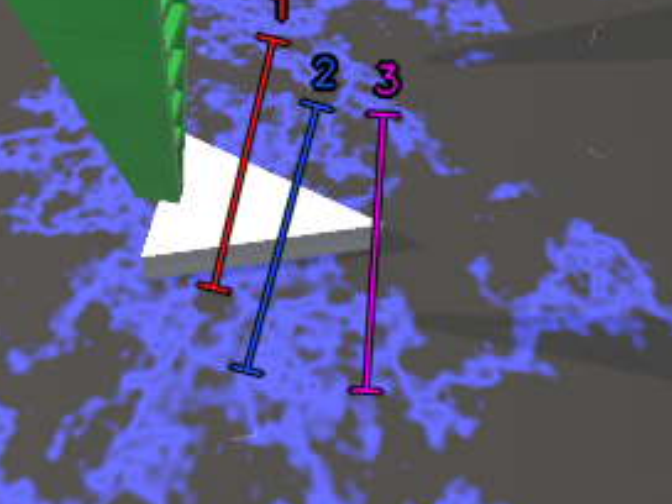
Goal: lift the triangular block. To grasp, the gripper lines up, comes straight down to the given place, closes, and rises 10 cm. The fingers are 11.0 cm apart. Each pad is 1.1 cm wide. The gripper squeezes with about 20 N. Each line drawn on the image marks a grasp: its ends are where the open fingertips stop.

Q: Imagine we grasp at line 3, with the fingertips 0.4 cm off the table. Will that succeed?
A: Yes
